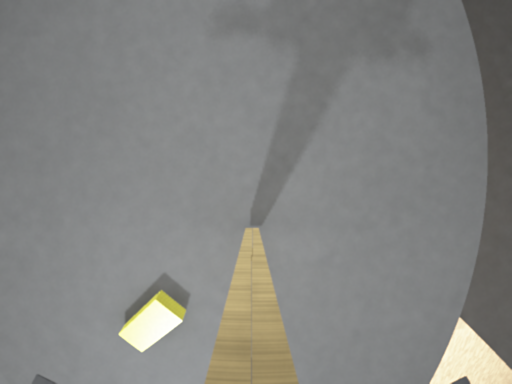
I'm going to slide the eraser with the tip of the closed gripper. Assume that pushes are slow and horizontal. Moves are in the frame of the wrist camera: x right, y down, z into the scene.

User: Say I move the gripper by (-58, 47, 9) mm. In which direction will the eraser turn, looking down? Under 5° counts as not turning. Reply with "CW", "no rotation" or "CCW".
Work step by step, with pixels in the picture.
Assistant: The push goes from (252, 232) to (156, 303).
In the picture, it goes mostly left.
The center of mass is at (150, 323).
The push's line passes above the center of mass.
Pushing left, above the center of mass, turns it counterclockwise.
Answer: CCW

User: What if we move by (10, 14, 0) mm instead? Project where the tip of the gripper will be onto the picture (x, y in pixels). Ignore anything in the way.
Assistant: (271, 259)
